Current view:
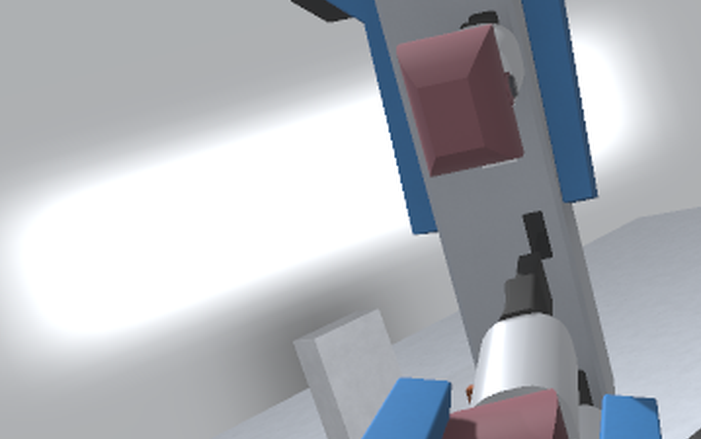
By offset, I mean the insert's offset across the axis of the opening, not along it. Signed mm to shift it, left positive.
1 mm
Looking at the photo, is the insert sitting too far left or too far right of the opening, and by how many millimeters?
Too far right, 1 mm
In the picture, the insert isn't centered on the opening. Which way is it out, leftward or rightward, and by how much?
Rightward, 1 mm
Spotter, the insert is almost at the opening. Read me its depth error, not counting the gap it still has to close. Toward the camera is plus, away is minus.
+1 mm
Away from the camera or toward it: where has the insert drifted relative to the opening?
Toward it
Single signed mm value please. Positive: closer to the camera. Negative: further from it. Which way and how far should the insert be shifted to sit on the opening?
-1
